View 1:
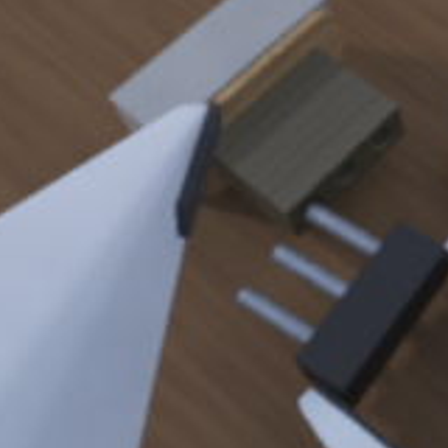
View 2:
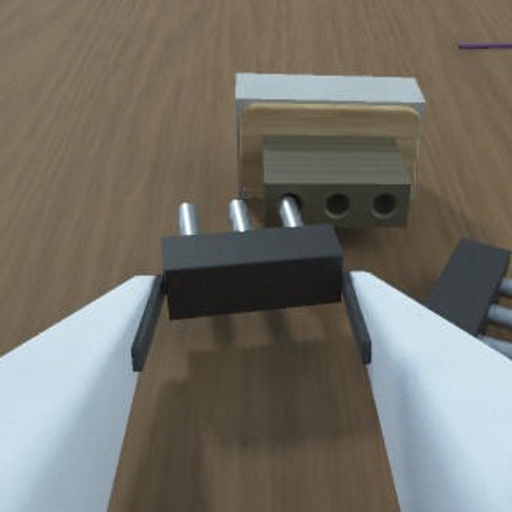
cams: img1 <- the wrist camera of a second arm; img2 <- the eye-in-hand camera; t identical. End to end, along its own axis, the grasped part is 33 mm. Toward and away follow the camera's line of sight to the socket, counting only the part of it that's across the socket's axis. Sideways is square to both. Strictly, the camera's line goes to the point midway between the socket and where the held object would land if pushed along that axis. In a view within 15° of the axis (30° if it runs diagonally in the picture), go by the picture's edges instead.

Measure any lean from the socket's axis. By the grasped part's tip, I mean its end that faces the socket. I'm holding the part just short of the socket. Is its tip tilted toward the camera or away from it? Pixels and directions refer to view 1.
Toward the camera.
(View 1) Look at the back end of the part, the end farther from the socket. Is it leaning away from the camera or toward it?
Away
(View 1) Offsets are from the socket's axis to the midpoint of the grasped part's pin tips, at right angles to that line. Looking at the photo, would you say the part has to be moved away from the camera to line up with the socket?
Yes
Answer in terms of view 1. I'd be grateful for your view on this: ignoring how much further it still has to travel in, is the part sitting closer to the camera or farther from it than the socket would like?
closer
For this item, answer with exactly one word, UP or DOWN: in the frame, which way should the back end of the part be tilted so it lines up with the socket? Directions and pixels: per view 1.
DOWN
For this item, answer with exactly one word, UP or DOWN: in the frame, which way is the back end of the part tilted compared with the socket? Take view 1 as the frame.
UP
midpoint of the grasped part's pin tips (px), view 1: (278, 252)
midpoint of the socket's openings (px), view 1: (348, 171)
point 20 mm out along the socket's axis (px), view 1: (411, 220)
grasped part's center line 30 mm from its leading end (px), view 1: (388, 320)
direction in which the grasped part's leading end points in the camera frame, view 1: [-0.84, -0.45, 0.31]
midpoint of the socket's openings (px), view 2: (337, 206)
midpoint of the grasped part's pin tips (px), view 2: (237, 208)
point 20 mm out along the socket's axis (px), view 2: (345, 249)
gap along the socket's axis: 3.0 mm
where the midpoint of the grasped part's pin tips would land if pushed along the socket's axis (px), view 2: (237, 202)
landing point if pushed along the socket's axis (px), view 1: (269, 244)
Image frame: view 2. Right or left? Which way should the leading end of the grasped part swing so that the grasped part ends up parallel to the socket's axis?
right
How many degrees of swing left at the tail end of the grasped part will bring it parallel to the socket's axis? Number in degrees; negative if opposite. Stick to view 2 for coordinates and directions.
7
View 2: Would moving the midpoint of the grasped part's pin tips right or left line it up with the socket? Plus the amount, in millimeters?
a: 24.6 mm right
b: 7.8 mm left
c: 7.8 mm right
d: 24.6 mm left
a
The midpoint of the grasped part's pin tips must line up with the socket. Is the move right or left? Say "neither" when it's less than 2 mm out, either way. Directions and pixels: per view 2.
right
